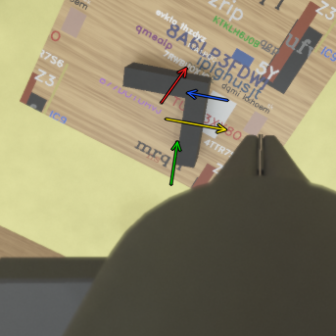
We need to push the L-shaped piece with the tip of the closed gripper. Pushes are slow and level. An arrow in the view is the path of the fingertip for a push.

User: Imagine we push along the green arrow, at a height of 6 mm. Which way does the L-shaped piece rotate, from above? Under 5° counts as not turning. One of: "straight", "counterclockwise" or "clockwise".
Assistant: straight
